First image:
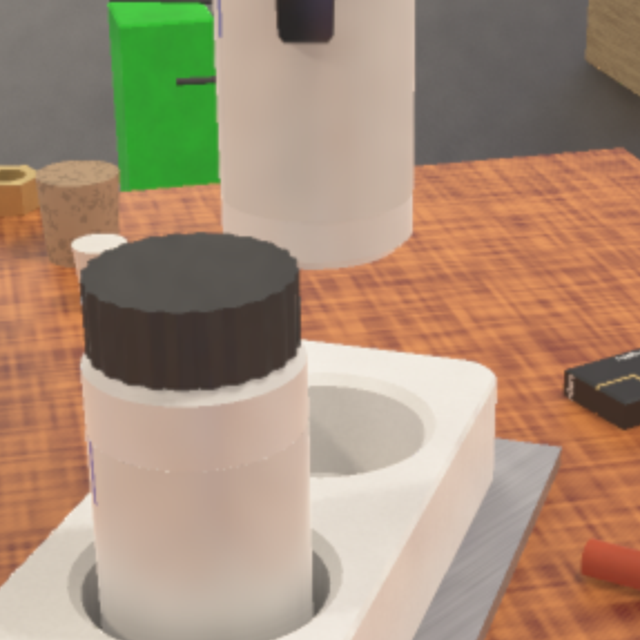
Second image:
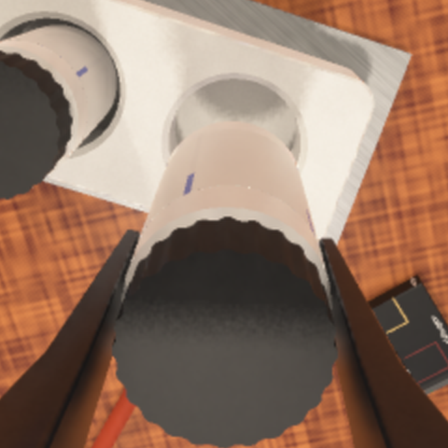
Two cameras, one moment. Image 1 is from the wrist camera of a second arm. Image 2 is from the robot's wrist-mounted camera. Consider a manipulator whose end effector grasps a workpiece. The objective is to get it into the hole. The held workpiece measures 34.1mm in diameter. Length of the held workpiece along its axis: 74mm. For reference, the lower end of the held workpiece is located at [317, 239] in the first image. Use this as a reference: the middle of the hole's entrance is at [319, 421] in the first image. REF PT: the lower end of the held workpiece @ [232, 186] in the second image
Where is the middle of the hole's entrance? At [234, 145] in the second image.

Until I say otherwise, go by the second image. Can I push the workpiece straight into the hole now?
Yes. It's lined up and straight, so push it straight in.
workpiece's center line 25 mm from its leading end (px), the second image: [230, 224]
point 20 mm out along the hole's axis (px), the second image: [233, 165]
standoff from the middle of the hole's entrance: 37 mm
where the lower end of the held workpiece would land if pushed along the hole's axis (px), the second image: [234, 146]
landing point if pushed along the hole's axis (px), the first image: [320, 422]
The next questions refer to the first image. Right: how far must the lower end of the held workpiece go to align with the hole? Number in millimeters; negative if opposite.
0
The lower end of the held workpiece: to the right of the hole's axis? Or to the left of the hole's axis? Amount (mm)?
0 mm
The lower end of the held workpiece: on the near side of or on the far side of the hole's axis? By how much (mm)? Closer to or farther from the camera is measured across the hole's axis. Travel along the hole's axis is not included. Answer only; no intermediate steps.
0 mm
